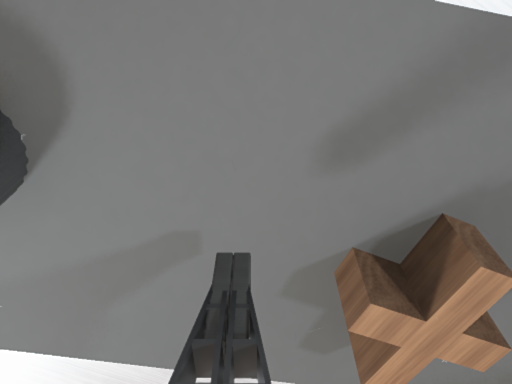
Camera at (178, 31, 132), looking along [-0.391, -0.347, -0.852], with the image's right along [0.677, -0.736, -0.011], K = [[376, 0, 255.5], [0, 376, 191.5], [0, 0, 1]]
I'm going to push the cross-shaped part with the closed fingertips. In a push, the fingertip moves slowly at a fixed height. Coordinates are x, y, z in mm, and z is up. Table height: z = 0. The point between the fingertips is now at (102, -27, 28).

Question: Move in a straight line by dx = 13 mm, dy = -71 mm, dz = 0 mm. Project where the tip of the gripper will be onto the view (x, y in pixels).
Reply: (383, 334)

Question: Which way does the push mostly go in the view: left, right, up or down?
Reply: right

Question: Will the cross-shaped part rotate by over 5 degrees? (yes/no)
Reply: yes

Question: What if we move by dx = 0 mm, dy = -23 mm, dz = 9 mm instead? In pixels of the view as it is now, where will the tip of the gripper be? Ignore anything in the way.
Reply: (278, 312)

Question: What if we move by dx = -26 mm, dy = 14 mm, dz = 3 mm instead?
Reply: (159, 288)
